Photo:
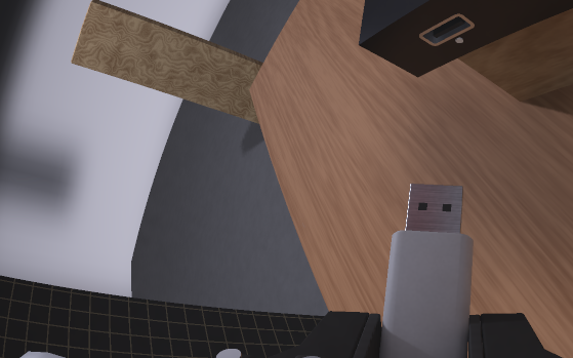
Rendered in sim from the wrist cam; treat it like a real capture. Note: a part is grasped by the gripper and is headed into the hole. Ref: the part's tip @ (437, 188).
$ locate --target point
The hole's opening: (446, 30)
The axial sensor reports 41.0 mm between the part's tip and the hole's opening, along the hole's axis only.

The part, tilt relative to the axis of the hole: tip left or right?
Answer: Right
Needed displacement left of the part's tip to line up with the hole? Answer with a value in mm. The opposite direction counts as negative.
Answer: -2
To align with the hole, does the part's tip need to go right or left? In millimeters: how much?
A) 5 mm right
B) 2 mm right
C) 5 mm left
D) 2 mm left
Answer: B
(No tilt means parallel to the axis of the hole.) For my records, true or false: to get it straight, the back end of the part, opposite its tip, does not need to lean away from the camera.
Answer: False
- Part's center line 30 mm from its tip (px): (426, 319)
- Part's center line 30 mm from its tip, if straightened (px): (436, 321)
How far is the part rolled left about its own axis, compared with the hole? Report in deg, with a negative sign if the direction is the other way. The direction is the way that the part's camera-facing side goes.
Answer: -40
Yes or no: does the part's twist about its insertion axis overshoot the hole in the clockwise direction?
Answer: Yes
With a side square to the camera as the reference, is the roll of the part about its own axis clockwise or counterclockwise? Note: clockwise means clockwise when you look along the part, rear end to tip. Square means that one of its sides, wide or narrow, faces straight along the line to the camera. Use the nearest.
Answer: Counterclockwise
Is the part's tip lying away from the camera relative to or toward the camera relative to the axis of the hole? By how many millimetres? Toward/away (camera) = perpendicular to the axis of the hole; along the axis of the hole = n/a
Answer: Away, 6 mm
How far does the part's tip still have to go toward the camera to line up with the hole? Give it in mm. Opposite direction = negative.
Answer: 6
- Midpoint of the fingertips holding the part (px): (425, 339)
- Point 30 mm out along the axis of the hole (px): (444, 134)
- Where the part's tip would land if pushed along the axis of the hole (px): (440, 43)
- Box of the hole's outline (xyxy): [421, 15, 471, 44]
